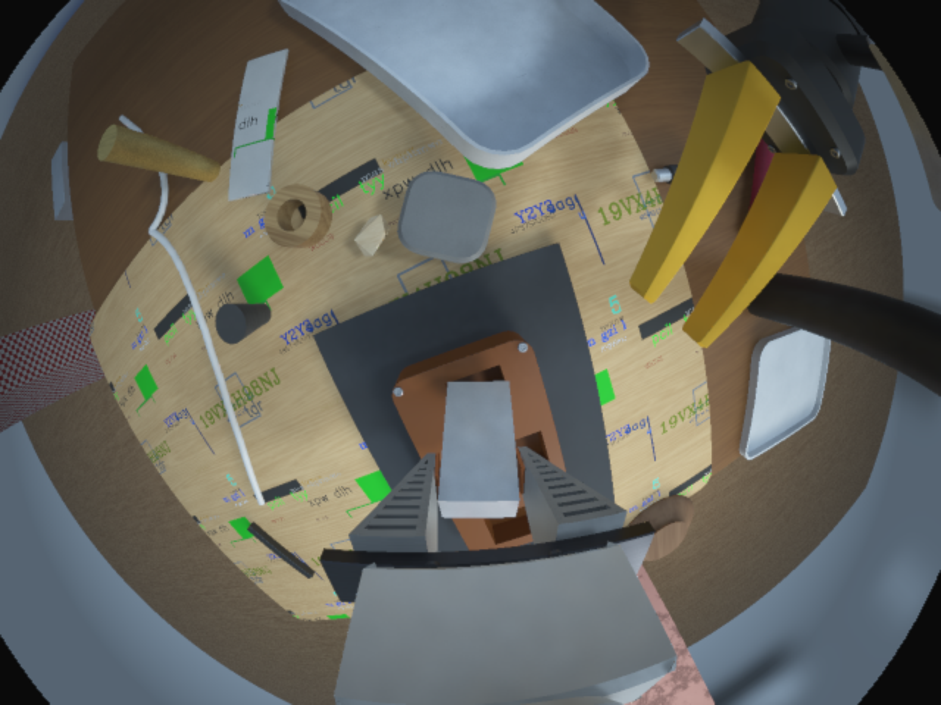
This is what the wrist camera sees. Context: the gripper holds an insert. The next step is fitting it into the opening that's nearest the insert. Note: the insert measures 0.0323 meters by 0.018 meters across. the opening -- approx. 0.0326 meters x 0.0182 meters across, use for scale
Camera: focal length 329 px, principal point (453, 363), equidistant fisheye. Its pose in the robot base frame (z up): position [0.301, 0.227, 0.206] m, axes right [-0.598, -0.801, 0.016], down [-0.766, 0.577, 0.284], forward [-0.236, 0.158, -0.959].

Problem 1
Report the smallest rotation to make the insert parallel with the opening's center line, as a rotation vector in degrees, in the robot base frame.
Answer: [18, 18, 0]
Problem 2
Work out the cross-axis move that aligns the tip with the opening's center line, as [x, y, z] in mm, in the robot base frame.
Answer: [0.0, -0.1, 0.0]
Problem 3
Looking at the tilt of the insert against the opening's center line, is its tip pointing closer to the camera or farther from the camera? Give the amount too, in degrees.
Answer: closer, 24°
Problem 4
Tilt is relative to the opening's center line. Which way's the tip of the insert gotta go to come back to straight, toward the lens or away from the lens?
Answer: Away
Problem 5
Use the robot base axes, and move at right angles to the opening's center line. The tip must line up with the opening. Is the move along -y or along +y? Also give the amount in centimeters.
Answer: -y, 0.01 cm
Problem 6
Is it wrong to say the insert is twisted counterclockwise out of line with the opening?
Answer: Yes
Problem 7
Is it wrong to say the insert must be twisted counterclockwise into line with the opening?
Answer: No
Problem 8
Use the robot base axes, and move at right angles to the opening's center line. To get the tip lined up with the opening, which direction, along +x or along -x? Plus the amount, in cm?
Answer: 0.00 cm
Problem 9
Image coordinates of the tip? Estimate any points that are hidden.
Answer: (478, 393)
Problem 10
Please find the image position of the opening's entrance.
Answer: (477, 388)
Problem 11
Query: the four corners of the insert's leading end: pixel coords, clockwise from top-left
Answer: (447, 382), (509, 381), (507, 403), (450, 404)
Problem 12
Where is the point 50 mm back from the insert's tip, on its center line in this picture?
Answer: (478, 474)
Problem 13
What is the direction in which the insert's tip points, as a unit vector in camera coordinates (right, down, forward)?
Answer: [0.05, -0.66, 0.75]
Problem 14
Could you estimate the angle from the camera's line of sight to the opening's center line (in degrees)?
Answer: 21°
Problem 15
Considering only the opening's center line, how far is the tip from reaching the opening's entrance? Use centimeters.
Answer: 0.72 cm
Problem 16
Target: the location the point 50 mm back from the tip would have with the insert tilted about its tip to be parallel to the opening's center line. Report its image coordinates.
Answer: (489, 438)
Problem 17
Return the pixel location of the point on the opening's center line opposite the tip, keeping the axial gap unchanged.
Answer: (478, 393)
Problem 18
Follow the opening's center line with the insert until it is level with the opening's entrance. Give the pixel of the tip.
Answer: (477, 388)
